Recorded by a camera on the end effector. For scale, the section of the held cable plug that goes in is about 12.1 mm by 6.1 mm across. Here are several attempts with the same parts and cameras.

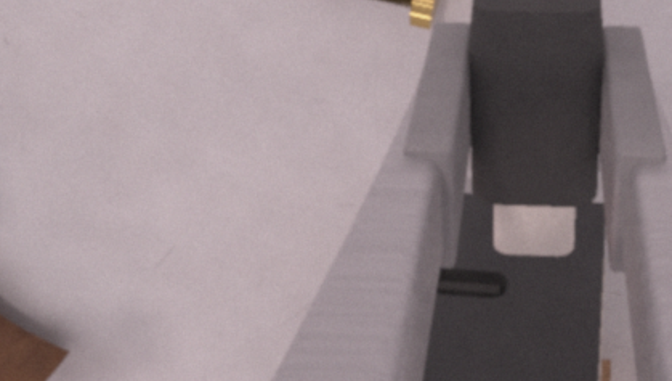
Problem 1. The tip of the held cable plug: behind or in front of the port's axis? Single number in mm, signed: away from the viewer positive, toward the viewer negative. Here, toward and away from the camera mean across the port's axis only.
-2
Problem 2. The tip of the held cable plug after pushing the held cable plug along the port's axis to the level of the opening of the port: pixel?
[532, 291]

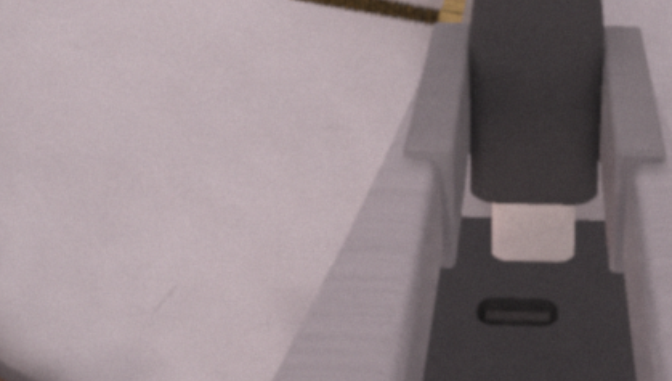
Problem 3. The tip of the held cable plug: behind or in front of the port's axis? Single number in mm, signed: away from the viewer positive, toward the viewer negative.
+1
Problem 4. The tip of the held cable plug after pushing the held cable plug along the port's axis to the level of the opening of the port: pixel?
[531, 305]

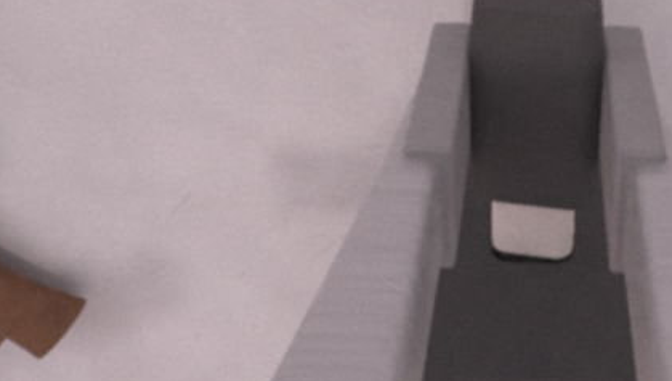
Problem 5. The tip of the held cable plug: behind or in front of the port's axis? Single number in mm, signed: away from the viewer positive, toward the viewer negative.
0
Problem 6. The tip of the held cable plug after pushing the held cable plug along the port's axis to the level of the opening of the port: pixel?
[532, 247]

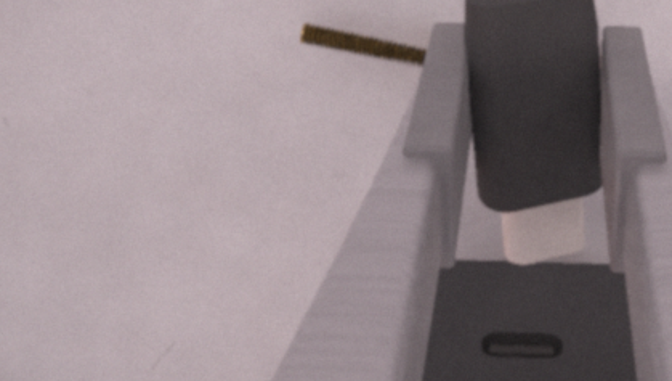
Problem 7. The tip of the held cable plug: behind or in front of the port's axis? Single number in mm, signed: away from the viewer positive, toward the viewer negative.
+3
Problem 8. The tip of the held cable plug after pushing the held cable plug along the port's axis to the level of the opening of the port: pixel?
[542, 333]

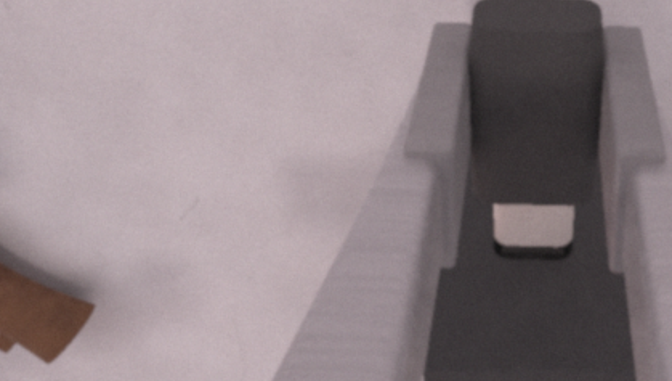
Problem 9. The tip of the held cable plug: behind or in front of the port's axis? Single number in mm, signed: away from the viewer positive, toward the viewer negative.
0
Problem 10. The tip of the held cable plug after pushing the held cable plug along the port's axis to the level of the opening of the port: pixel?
[533, 245]

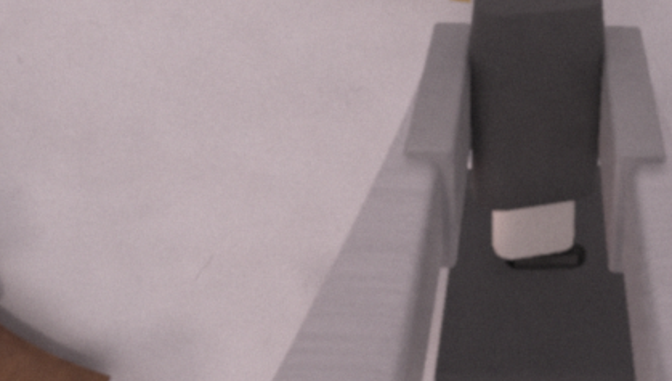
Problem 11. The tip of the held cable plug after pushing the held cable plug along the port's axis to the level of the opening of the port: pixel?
[533, 256]

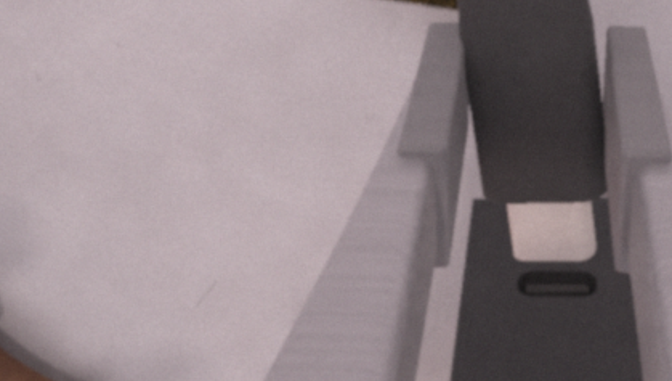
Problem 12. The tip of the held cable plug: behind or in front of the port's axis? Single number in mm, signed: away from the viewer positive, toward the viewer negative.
-4
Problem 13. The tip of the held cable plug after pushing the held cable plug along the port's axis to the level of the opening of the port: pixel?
[555, 301]

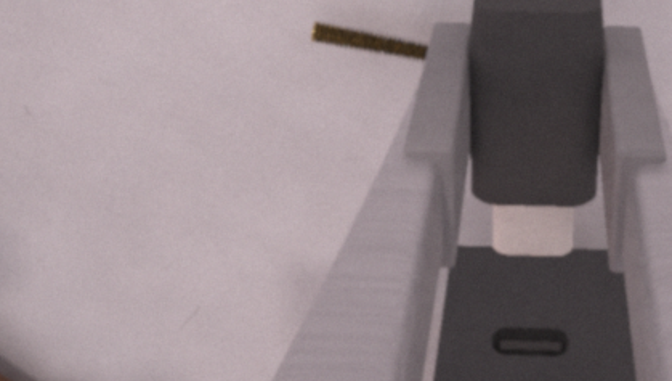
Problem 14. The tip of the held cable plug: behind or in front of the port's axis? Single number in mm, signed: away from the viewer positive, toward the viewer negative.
0
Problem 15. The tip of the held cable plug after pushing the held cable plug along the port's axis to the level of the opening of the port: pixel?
[530, 341]
